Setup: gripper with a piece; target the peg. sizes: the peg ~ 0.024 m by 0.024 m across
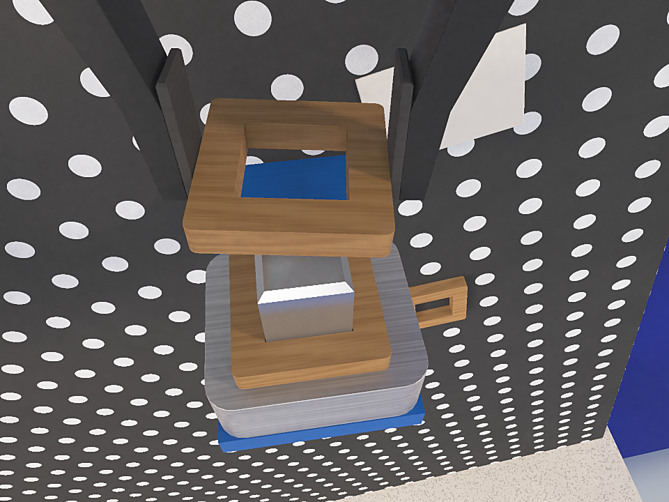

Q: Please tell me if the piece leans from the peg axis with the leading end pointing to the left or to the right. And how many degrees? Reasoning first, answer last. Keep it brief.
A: Leading end at (294, 184)
10 mm back along its center line: (293, 152)
If it were straight, that would be at (291, 152)
The difference has a component of 2.0 px to the right
At about 4.49 px/mm, that's 2.0 / 4.49 = 0.4 mm
Its back end leans asin(0.4 / 10) = 2° that way, so its leading end points to the left
Answer: 2 degrees left

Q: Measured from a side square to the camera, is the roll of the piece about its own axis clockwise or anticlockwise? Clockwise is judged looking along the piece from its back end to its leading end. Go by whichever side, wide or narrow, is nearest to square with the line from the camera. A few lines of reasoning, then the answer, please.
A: Across its leading end, its midline runs from (203, 181) to (384, 186)
Square to the camera, that would run from (202, 185) to (384, 182)
So it's rolled about 4° clockwise
Answer: clockwise

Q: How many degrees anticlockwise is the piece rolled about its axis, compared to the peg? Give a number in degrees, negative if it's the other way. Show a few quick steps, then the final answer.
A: Across its leading end, its midline runs from (203, 181) to (384, 186)
Matched to the peg, that would run from (202, 190) to (383, 177)
So it's rolled about 8° clockwise
Answer: -8

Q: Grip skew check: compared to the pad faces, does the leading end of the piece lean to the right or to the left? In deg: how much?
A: 2 degrees left

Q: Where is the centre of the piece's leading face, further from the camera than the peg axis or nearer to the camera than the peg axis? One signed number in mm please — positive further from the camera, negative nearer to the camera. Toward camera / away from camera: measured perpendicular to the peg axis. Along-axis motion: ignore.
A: 7.0

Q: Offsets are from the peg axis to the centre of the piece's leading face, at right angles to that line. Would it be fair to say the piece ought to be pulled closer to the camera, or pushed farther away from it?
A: pulled

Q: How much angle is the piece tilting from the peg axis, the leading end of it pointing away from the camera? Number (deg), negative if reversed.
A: 0

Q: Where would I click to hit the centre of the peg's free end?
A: (300, 254)

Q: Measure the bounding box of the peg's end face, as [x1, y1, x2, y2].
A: [259, 221, 345, 291]

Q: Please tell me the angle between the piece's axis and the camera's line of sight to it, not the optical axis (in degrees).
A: 45

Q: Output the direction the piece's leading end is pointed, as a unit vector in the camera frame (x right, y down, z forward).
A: [-0.04, 0.62, 0.79]

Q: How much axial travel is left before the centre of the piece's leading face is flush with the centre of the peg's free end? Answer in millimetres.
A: 18.5 mm

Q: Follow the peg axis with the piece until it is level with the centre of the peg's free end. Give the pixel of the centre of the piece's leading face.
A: (299, 233)

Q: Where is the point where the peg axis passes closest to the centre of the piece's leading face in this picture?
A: (296, 205)
